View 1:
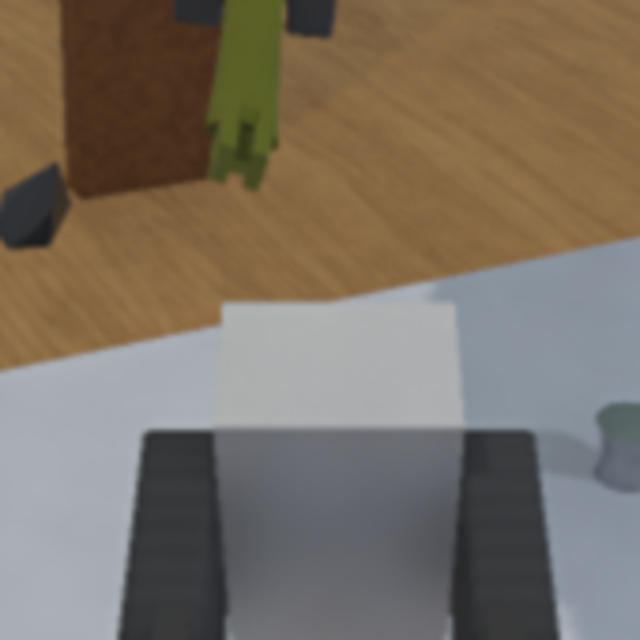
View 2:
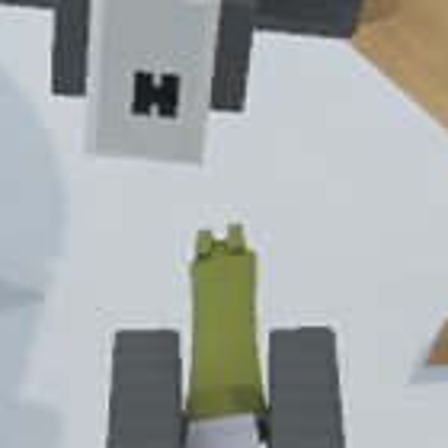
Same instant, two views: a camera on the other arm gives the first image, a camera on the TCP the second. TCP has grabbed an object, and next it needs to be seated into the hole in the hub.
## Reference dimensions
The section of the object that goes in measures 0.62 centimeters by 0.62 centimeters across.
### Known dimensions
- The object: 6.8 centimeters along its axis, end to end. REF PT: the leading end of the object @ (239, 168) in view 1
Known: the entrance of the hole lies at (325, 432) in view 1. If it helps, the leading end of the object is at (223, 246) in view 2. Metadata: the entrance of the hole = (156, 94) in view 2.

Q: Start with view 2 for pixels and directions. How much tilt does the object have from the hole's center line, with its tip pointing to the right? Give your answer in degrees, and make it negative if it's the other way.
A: 1
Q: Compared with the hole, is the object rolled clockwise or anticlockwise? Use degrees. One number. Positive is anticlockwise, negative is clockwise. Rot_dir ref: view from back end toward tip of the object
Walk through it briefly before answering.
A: Across its tip, its midline runs from (200, 250) to (246, 242)
Matched to the hole, that would run from (200, 244) to (246, 248)
So it's rolled about 17° anticlockwise
Answer: 17
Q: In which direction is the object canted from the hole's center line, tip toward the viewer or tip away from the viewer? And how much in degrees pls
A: 6° away
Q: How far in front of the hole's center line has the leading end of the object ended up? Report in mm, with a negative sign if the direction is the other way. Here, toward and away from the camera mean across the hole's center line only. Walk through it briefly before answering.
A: View 2: tip at (223, 246), hole at (156, 94)
View 1: tip at (239, 168), hole at (325, 432)
Let g be the gap along the axis, d the offset away from view 2's camera, and s the offset to the right in view 2
s ≈ 10.4 mm
In view 2 it looks 19.2 mm out along the axis: 0.37 g + 0.93 d - 0.06 s = 19.2
In view 1 it looks 31.5 mm out along the axis: 0.7 g - 0.71 d + 0.04 s = 31.5
Solving: g = 47.0 mm, d = 2.6 mm
Answer: -2.6
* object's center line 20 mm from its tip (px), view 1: (249, 63)
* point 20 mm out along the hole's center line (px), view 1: (326, 299)
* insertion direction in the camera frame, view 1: [0.00, 0.73, -0.68]
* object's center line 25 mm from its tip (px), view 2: (224, 326)
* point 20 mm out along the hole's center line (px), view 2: (152, 144)
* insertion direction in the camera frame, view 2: [-0.02, -0.56, 0.83]
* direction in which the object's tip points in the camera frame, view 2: [0.00, -0.47, 0.88]
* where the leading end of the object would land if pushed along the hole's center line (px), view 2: (218, 112)
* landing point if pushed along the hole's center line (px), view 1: (218, 446)
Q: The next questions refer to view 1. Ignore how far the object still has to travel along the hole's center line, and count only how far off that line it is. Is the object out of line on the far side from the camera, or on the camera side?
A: On the far side from the camera, 2.7 mm.
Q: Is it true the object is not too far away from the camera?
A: No
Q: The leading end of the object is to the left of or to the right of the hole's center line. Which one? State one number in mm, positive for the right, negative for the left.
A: -10.4
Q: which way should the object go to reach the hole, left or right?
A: right
